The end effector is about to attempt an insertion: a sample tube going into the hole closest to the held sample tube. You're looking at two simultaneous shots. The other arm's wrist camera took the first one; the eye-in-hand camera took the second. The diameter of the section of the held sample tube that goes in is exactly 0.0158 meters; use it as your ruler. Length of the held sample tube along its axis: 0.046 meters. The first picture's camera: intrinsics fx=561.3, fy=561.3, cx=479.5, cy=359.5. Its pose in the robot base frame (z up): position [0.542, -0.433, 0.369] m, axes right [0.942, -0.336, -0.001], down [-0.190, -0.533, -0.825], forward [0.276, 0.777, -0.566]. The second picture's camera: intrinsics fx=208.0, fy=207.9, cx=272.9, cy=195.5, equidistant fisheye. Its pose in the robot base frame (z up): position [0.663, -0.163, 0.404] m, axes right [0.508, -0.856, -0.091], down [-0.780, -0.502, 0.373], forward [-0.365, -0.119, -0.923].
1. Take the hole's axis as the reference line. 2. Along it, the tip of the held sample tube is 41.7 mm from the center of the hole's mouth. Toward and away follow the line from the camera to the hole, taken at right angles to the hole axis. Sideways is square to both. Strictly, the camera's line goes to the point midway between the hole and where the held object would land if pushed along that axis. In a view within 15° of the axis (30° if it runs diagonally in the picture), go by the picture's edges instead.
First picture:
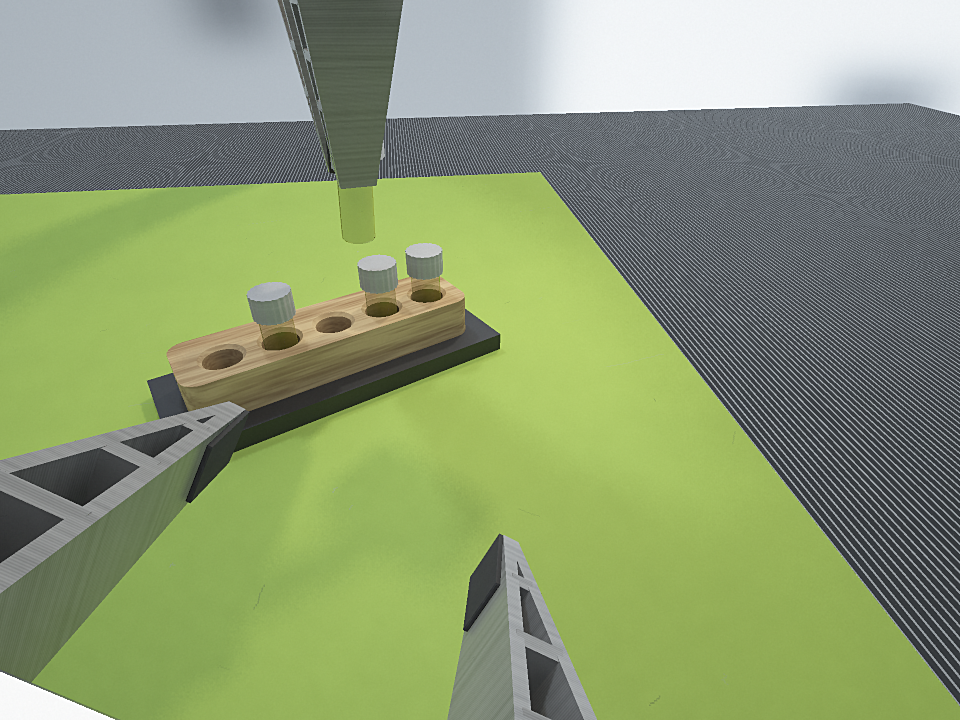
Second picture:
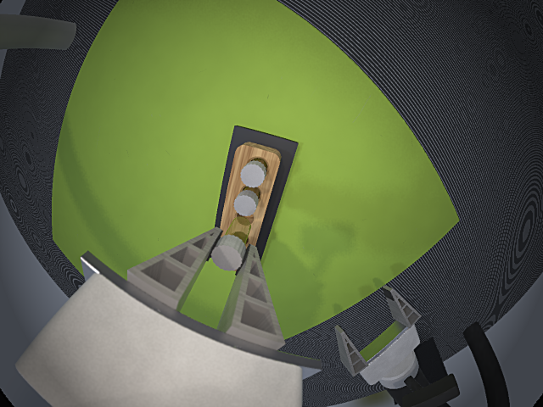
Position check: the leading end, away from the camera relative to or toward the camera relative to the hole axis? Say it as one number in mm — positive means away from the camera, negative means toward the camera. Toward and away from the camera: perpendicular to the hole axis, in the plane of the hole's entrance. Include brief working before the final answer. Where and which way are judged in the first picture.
The first picture: leading end at (358, 238), hole at (333, 322)
The second picture: leading end at (241, 224), hole at (244, 218)
Let g be the gap along the axis, d the offset away from the first picture's camera, and s the offset to the right in the first picture
s ≈ 18.3 mm
In the first picture it looks 37.8 mm out along the axis: 0.87 g + 0.49 d - 0.02 s = 37.8
In the second picture it looks -0.2 mm across the axis (right is positive): -0.98 d + 0.19 s = -0.2
Solving: g = 41.8 mm, d = 3.8 mm
So: 3.8
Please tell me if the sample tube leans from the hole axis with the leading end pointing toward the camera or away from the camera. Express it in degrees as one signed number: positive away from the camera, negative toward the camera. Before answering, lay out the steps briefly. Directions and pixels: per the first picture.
Leading end at (358, 238)
20 mm back along its center line: (355, 197)
If it were straight, that would be at (353, 197)
The difference has a component of 0.2 px away from the camera
At about 0.7 px/mm, that's 0.2 / 0.7 = 0.3 mm
Its rear end leans asin(0.3 / 20) = 1° that way, so its leading end points toward the camera
So: -1
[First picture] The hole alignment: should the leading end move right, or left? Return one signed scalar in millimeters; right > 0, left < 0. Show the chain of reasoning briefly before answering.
Leading end at (358, 238), hole at (333, 322)
Gap along the axis ≈ 41.7 mm
Pushed straight in, it lands at (368, 313)
Its miss has a component of 36.3 px right
Scale that way ≈ 1.98 px/mm
Offset = 36.3 / 1.98 = 18.3 mm
So: -18.3
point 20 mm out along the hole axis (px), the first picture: (327, 286)
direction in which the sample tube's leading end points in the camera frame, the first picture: [-0.05, 0.84, 0.54]
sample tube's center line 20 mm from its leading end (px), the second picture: (235, 237)
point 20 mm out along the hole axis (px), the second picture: (240, 228)
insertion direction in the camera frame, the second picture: [0.09, -0.37, 0.92]
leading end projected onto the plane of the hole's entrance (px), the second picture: (251, 203)
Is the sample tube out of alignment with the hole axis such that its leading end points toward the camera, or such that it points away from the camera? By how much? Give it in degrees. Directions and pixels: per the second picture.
3° away
